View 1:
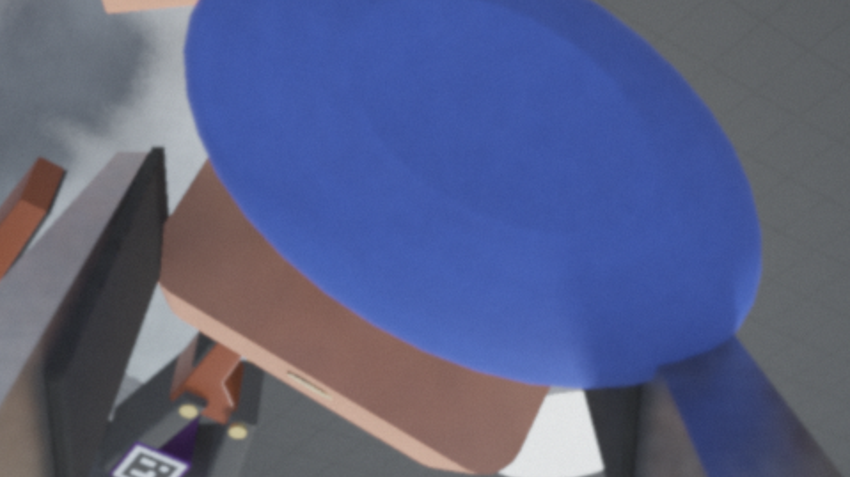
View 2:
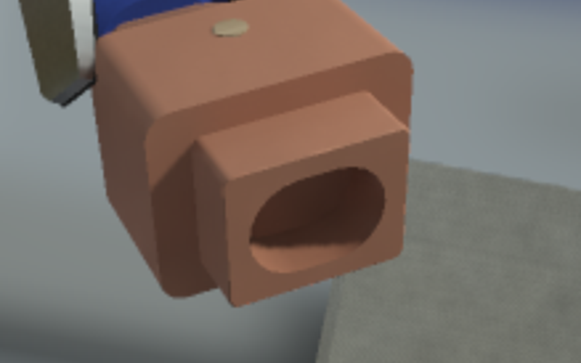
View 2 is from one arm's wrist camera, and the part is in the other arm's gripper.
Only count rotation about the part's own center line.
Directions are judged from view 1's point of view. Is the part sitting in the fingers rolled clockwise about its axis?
Yes
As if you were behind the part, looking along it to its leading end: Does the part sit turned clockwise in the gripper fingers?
Yes
